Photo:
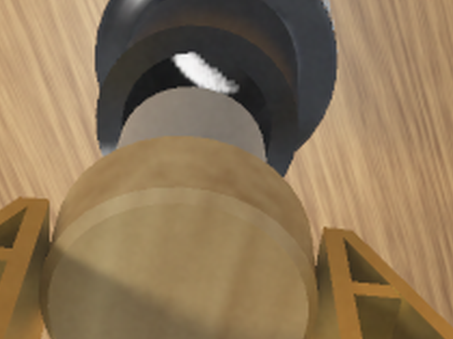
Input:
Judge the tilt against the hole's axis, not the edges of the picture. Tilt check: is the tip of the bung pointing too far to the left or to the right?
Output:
left
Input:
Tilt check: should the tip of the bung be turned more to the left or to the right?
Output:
right
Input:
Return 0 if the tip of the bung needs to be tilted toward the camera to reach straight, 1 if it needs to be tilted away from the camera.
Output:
1
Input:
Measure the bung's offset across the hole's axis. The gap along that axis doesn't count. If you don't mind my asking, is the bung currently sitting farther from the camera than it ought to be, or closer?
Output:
closer
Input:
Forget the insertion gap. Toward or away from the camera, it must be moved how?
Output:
Away from the camera
